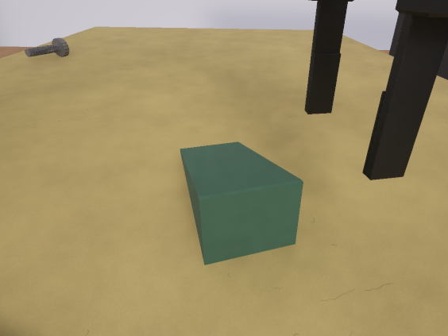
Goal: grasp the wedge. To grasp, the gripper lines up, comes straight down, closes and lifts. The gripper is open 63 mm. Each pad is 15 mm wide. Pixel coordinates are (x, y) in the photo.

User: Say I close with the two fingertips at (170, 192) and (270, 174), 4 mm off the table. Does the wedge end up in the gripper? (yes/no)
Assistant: yes
